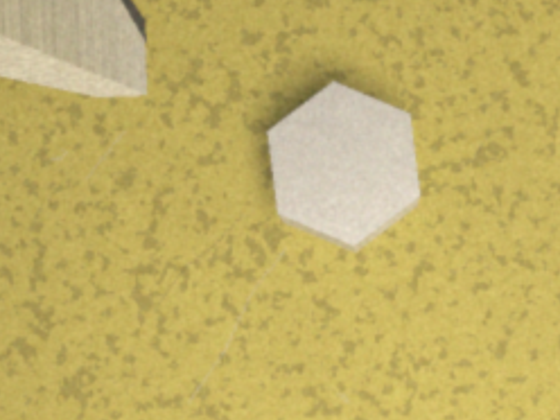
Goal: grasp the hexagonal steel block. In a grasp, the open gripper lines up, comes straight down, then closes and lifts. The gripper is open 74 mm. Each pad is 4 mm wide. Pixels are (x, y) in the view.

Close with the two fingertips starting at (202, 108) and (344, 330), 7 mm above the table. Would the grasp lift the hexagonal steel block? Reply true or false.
false
